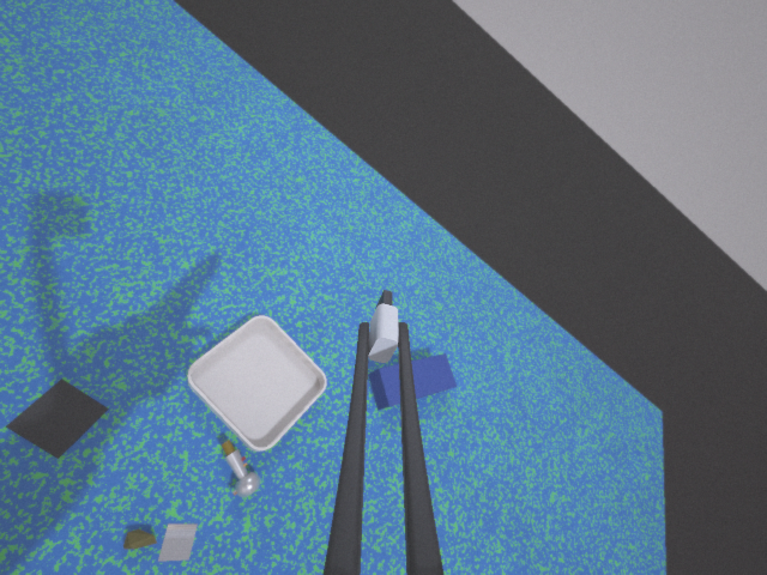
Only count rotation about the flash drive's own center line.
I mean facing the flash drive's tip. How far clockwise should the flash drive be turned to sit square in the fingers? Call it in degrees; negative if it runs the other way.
20

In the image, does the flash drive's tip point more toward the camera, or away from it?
away

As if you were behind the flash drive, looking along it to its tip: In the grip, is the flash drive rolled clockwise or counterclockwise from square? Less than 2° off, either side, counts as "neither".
clockwise

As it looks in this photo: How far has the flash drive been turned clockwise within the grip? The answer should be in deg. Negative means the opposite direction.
20

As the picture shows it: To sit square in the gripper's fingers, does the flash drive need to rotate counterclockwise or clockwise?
counterclockwise
